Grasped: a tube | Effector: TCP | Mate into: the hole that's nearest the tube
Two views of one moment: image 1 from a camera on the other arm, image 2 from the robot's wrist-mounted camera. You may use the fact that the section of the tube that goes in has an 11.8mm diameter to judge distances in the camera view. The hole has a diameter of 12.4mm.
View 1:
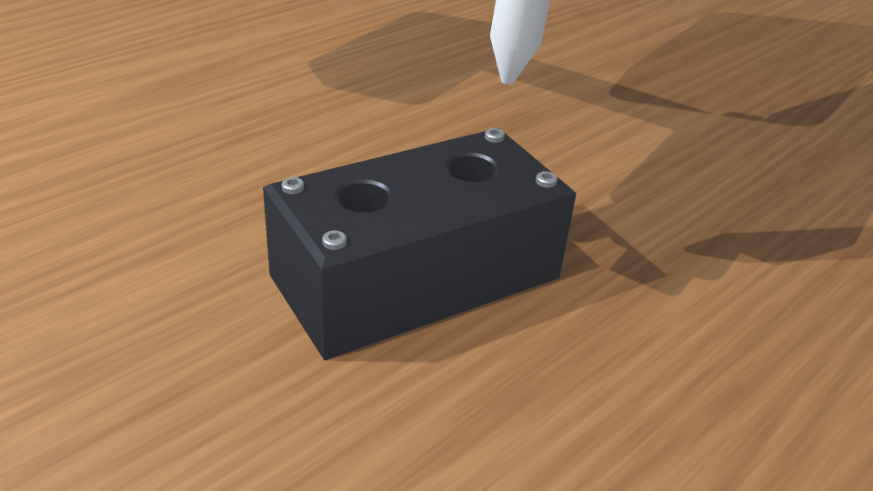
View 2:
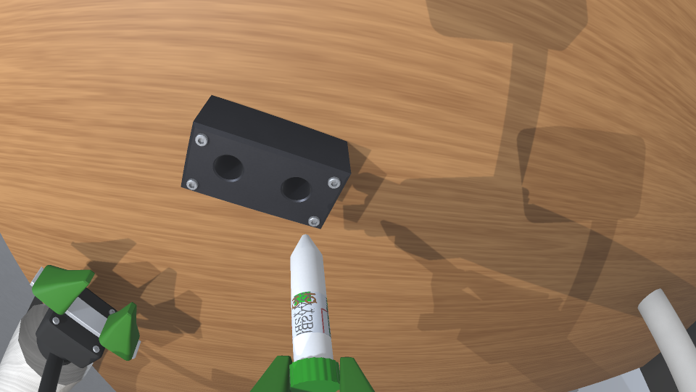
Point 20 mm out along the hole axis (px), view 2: (293, 221)
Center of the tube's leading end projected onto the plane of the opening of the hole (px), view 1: (496, 166)
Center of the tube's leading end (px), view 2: (305, 236)
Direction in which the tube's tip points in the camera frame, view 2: [-0.13, -0.64, 0.75]
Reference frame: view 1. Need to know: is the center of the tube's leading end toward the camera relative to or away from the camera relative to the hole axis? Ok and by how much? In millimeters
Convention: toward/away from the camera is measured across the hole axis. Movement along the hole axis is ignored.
Away, 1.3 mm
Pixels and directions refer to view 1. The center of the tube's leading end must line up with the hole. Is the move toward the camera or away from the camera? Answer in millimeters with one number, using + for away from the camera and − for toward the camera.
-1.3
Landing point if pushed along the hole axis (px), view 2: (306, 198)
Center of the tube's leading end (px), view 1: (507, 81)
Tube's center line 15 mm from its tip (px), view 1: (519, 20)
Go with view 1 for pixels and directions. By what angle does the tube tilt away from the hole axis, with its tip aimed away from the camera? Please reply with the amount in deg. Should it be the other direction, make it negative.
-1.8
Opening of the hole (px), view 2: (296, 189)
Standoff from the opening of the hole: 23.5 mm
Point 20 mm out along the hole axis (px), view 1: (479, 95)
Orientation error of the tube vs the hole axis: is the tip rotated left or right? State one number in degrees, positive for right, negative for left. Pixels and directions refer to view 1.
-3.5
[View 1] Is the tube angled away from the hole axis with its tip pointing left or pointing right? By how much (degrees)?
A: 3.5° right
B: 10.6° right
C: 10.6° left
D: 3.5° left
D
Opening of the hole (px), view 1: (471, 166)
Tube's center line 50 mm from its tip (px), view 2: (313, 359)
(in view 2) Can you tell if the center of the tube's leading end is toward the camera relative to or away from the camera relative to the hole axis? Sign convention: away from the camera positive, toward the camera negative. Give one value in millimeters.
4.2
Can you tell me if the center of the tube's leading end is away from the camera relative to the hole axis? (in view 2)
Yes
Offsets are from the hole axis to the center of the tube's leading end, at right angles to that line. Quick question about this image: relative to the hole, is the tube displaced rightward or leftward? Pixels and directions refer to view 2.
It's displaced rightward.
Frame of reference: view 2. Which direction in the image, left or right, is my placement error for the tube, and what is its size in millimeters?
Right, 4.8 mm
